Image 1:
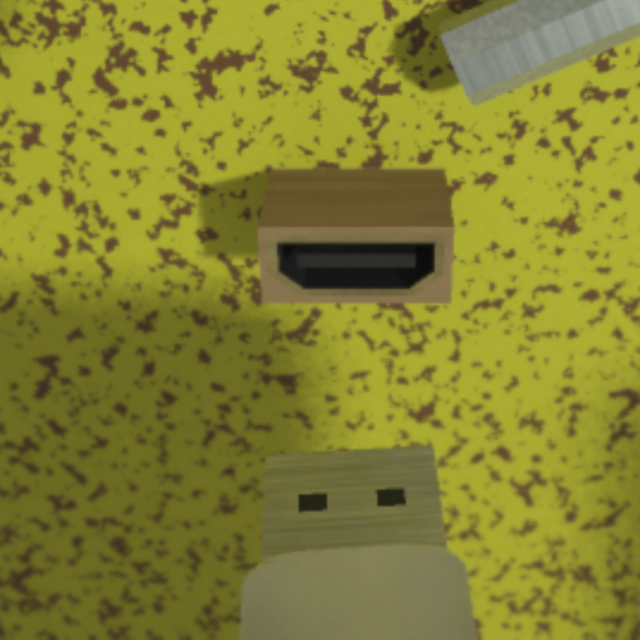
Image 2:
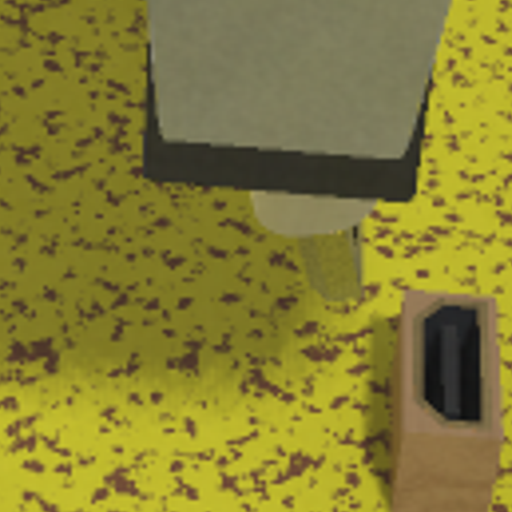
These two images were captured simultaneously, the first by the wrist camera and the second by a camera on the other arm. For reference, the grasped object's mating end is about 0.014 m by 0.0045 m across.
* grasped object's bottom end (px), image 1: (349, 462)
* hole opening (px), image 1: (356, 265)
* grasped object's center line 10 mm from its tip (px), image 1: (356, 591)
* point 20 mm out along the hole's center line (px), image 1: (351, 430)
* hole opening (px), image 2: (451, 361)
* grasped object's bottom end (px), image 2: (337, 244)
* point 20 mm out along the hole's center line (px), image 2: (480, 189)
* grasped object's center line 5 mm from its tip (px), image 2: (327, 202)
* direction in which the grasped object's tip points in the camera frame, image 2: [0.20, 0.73, 0.65]
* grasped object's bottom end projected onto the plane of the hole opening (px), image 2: (325, 347)
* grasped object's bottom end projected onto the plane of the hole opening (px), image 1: (353, 362)
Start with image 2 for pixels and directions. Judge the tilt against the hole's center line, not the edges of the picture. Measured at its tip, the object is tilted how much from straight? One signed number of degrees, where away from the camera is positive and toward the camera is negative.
+5°
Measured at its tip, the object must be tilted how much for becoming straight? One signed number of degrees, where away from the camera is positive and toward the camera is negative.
-5°
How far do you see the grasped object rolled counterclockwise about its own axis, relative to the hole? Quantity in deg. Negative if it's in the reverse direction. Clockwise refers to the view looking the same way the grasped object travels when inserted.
0
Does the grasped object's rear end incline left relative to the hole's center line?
yes
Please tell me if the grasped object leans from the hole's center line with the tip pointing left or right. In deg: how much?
14° right
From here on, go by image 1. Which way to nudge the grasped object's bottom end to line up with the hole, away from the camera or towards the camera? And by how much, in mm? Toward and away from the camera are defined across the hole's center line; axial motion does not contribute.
11.2 mm towards
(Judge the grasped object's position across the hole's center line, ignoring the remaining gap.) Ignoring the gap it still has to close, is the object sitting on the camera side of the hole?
No
